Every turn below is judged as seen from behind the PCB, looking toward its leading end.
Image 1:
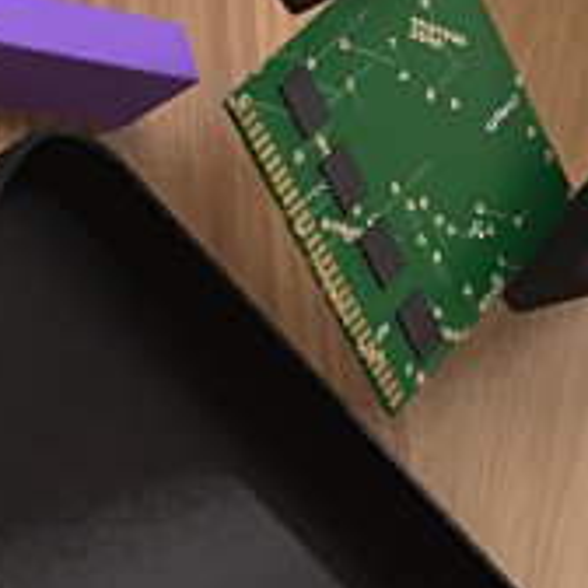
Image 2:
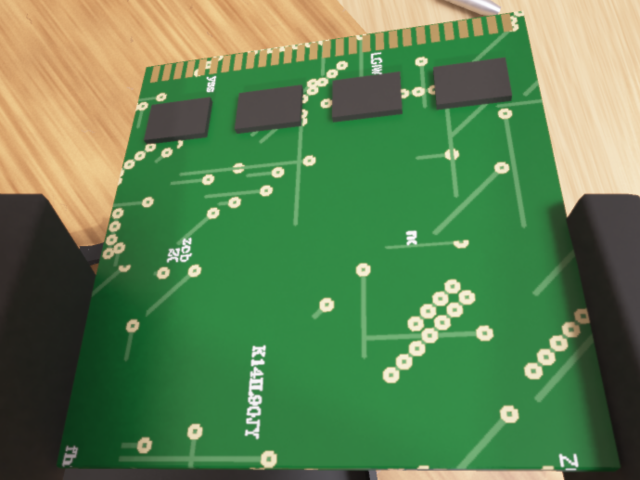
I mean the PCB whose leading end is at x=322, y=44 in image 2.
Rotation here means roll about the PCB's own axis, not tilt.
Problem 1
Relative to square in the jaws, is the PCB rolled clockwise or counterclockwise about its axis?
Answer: counterclockwise
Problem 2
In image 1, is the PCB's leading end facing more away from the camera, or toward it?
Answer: toward
